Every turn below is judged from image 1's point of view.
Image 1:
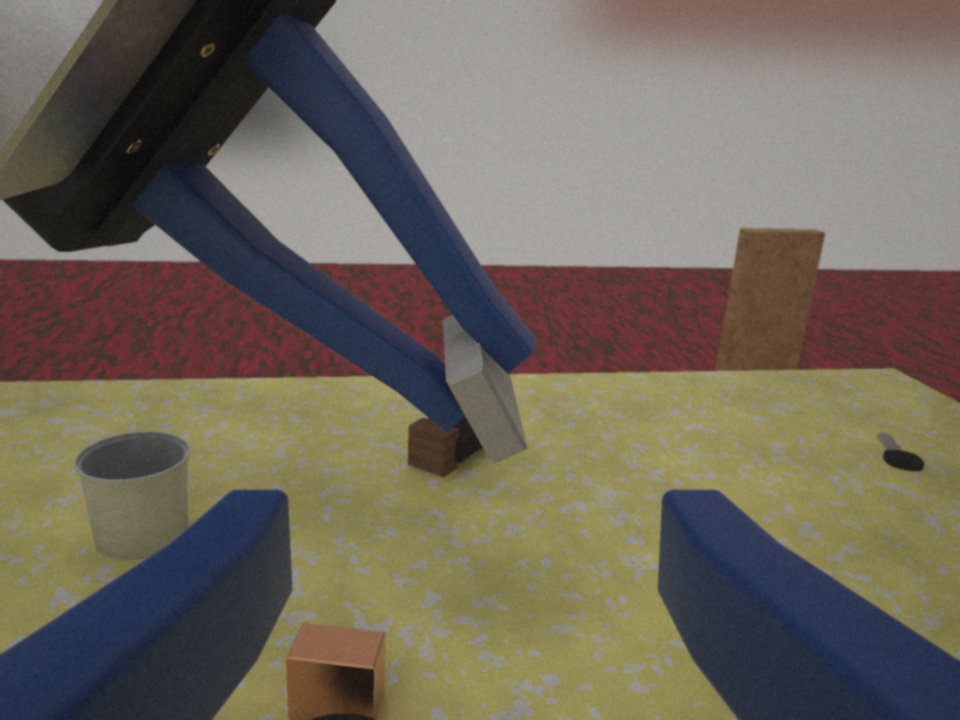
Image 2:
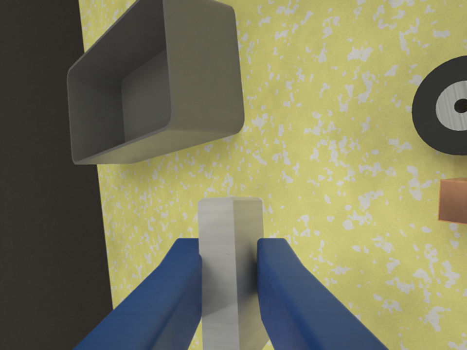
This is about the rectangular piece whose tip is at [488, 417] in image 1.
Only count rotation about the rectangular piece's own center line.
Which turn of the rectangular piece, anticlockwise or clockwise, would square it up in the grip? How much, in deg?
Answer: 21° anticlockwise

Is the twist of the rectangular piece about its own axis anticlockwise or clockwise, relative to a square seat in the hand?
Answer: Clockwise
